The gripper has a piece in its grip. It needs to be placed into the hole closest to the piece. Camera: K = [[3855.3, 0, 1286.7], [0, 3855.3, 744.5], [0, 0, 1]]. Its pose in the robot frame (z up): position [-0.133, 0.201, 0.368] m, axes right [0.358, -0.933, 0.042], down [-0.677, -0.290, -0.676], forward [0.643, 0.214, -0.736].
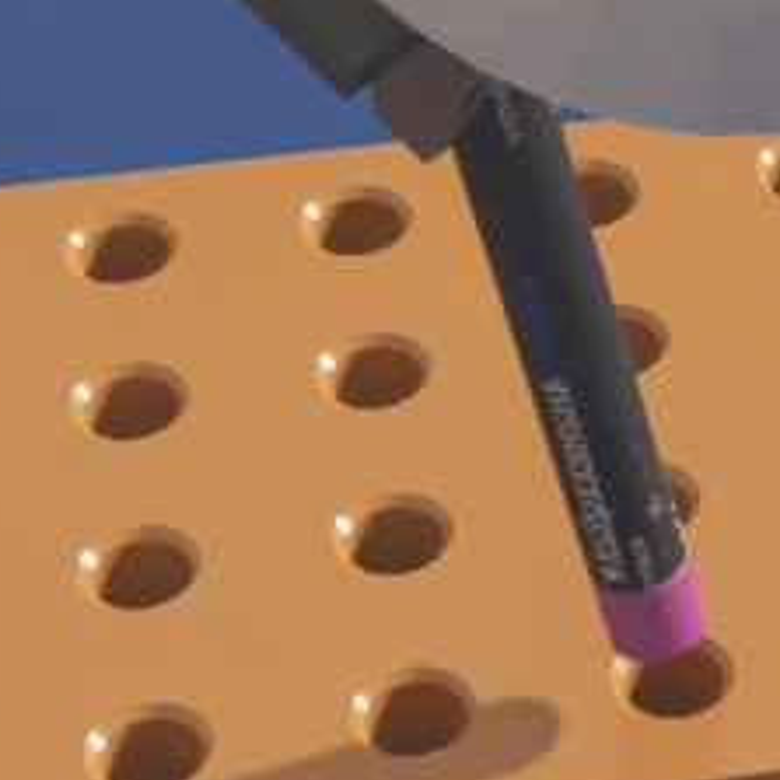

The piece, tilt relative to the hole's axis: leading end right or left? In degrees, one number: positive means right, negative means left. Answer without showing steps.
+8

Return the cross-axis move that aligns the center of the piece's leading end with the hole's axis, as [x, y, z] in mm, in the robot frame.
[1.5, -0.2, 0.0]

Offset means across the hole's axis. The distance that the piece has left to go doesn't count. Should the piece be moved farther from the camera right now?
Yes

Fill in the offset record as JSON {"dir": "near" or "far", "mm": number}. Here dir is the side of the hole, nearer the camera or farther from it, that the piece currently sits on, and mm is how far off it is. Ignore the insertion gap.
{"dir": "near", "mm": 1.1}

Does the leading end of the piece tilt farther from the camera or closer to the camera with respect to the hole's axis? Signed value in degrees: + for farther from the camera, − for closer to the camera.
-4

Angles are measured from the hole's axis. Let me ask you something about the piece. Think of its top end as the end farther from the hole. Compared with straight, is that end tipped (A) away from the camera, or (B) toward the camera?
A

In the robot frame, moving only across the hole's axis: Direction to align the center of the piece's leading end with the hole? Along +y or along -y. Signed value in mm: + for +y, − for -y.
-0.2

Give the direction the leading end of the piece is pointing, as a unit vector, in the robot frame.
[0.02, -0.15, -0.99]

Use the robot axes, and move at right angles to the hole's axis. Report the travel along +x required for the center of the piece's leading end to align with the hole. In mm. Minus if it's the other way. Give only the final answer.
+1.5

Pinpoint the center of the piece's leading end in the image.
(659, 633)

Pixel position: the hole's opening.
(672, 675)

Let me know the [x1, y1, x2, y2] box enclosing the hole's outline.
[621, 638, 724, 712]

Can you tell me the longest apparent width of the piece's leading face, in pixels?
83

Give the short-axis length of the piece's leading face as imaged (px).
54

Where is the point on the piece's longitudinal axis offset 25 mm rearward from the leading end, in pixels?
(610, 473)

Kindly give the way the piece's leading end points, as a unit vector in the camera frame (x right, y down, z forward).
[0.11, 0.70, 0.70]

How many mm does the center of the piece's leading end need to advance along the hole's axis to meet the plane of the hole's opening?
8.3 mm

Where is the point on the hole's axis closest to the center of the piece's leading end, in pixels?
(667, 626)

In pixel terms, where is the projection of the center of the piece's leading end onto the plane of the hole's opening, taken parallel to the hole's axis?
(665, 682)

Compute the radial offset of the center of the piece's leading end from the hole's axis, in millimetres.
1.5
